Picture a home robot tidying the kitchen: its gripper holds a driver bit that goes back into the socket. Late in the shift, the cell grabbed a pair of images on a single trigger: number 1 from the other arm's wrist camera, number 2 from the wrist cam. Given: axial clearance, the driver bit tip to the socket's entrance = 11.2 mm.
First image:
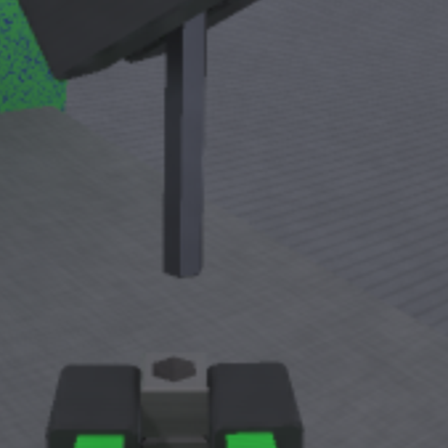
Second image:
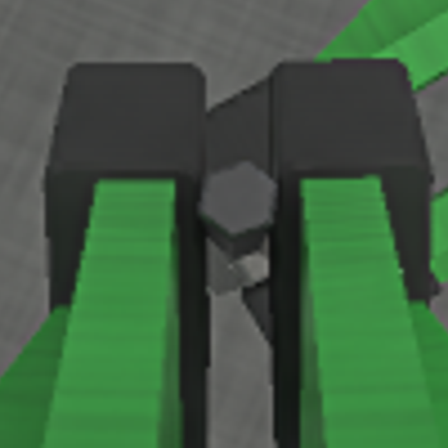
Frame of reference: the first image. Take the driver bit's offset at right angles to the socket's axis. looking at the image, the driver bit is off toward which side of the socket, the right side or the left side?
the right side
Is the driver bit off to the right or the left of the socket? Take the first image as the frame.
It's off to the right.
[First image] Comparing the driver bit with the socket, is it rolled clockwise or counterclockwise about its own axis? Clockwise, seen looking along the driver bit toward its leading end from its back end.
Clockwise
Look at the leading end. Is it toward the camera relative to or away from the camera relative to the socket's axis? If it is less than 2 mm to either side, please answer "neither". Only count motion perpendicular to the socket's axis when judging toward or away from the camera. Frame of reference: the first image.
Away
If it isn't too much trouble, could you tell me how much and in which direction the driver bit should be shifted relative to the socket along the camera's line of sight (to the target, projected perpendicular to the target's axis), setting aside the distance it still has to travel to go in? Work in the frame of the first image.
4.3 mm toward the camera
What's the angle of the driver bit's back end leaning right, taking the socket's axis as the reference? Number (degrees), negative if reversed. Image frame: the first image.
1
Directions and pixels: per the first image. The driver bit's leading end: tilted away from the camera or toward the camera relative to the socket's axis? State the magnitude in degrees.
Toward, 6 degrees
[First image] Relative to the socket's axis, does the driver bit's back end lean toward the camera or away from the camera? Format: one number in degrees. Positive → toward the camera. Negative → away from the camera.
-6
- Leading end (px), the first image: (182, 271)
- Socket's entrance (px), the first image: (173, 369)
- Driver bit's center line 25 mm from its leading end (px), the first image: (185, 67)
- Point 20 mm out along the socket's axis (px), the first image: (171, 220)
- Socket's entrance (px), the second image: (270, 231)
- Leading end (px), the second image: (238, 234)
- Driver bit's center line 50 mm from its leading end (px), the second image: (238, 209)
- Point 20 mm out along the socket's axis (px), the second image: (298, 216)
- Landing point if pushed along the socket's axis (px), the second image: (226, 242)
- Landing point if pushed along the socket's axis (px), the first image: (183, 350)
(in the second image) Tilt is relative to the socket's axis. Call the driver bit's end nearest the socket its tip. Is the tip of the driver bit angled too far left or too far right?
Too far right
